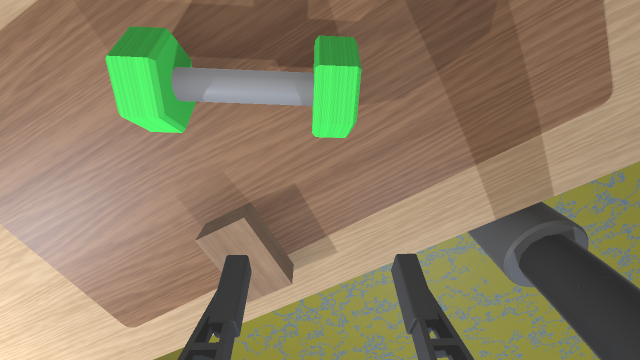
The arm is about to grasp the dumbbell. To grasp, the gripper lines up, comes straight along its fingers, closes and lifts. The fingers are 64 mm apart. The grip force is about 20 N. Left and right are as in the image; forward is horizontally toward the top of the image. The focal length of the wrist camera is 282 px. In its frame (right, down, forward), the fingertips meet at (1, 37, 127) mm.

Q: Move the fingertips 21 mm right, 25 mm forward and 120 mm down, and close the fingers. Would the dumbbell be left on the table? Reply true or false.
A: true
